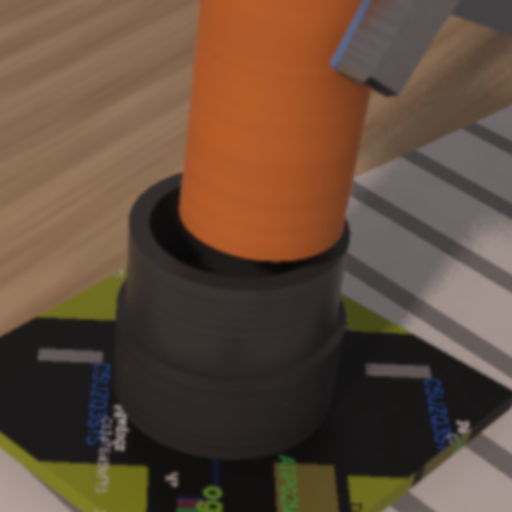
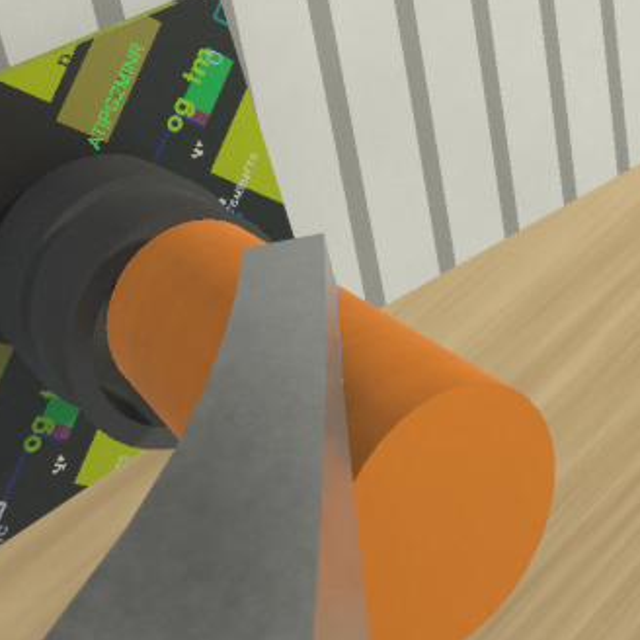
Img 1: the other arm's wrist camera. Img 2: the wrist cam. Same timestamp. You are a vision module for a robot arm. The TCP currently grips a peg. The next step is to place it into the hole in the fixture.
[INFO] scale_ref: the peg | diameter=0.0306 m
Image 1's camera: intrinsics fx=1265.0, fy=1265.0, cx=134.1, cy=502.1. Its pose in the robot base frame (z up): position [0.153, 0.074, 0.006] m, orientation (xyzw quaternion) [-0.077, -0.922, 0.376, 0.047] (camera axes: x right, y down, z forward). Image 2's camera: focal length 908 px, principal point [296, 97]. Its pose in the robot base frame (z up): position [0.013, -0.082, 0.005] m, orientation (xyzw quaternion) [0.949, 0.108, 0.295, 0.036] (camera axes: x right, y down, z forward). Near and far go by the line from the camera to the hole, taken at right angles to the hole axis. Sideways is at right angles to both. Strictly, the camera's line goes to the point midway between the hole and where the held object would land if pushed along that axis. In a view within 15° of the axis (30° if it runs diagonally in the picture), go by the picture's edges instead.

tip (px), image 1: [261, 215]
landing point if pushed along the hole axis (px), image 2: [181, 299]
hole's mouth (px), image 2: [188, 329]
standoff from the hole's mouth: 5.2 mm
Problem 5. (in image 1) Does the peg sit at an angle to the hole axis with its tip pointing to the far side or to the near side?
near side
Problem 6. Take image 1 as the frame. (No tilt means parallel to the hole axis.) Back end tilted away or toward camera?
away
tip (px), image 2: [195, 309]
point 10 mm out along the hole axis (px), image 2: [216, 351]
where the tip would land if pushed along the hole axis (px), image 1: [258, 238]
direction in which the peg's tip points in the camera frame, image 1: [-0.06, 0.72, 0.69]
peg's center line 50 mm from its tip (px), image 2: [372, 456]
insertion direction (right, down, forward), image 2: [-0.55, -0.13, 0.82]
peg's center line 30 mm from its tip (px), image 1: [285, 59]
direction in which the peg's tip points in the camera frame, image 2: [-0.51, -0.15, 0.85]
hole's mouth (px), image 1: [239, 224]
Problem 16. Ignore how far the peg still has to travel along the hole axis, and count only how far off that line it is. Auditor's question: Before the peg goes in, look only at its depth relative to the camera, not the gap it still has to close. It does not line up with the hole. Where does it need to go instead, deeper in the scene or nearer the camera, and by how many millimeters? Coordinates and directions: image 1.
Deeper in the scene, 4.2 mm
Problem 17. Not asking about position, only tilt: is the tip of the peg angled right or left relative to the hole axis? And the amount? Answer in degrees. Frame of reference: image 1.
left, 2°
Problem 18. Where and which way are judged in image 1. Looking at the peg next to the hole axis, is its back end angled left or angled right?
right
